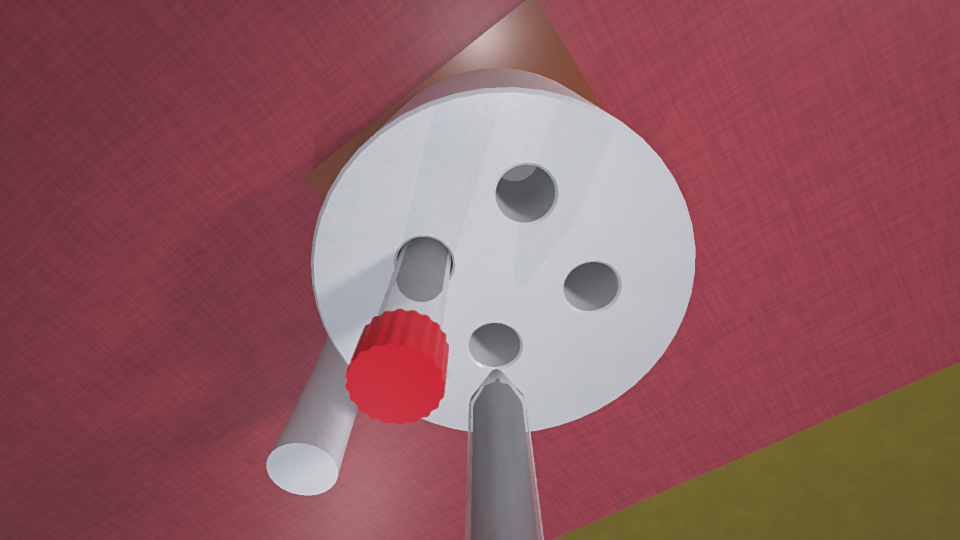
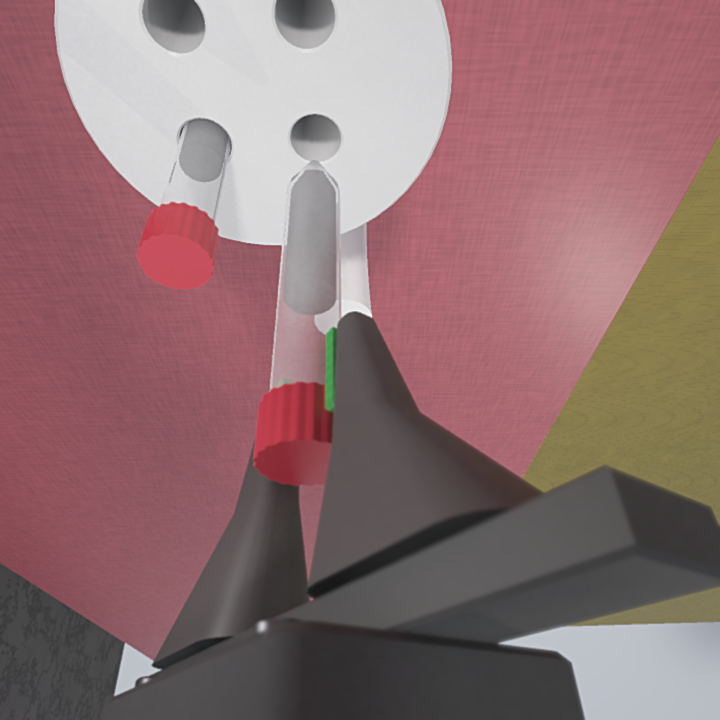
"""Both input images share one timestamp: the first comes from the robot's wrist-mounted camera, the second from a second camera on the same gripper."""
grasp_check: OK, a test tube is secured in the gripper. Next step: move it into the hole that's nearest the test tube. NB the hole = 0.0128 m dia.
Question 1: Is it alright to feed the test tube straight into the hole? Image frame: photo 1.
Yes. It's lined up and straight, so guide it straight in.
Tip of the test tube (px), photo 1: [496, 374]
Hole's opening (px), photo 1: [494, 346]
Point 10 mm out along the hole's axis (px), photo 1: [495, 371]
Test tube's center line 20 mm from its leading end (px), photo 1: [499, 439]
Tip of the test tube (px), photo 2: [314, 165]
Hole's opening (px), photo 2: [315, 140]
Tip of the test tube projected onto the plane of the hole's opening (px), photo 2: [315, 139]
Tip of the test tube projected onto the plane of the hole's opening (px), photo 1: [495, 346]
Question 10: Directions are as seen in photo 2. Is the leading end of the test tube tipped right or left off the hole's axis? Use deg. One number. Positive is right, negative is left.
0
